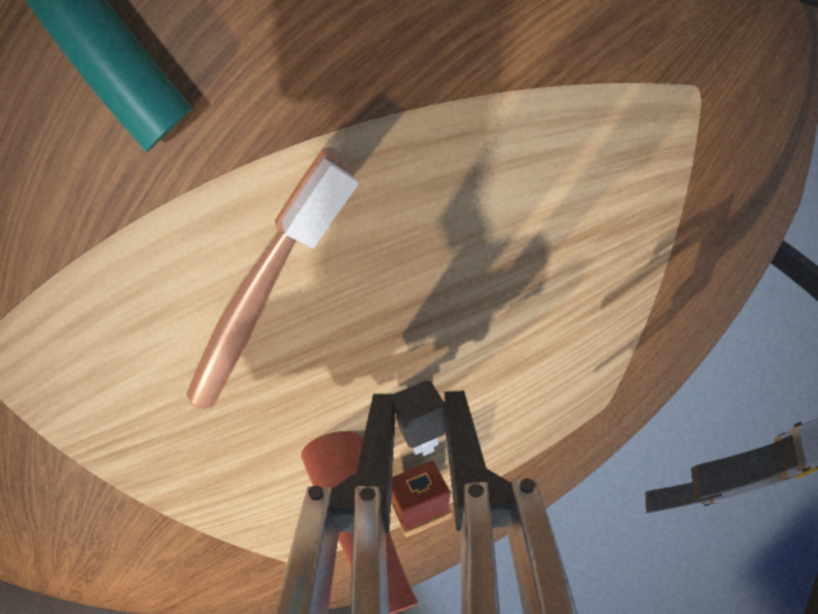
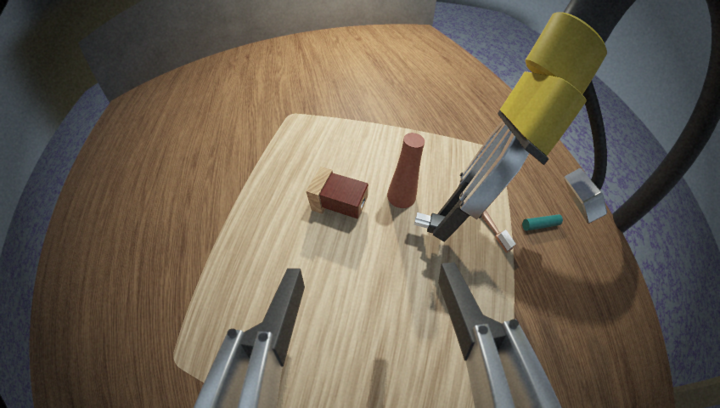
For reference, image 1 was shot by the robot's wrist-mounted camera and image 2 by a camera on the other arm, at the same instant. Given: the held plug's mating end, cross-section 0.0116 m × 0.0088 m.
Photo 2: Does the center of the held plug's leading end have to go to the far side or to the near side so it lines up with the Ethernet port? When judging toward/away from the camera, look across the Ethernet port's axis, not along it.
Far side
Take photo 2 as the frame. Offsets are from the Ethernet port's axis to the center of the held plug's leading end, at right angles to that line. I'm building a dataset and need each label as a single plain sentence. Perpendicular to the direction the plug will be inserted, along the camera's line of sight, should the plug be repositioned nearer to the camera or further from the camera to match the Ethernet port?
It should be repositioned further from the camera.
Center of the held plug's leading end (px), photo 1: [423, 444]
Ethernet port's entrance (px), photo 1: [419, 482]
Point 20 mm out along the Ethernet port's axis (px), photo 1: [418, 469]
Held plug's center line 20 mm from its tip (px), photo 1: [420, 423]
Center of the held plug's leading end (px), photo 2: [415, 218]
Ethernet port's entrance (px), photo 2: [363, 203]
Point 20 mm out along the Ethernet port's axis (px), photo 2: [380, 208]
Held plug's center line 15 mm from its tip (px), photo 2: [429, 222]
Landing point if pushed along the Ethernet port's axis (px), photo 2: [362, 202]
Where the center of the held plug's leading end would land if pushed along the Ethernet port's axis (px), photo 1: [425, 487]
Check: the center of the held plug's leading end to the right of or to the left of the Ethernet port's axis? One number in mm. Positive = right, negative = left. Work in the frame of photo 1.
+3.8
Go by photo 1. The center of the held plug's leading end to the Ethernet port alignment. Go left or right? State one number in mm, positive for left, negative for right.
+3.8
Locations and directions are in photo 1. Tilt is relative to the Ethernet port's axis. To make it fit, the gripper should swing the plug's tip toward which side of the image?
Left
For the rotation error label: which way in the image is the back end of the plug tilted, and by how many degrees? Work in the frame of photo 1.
Left, 3°
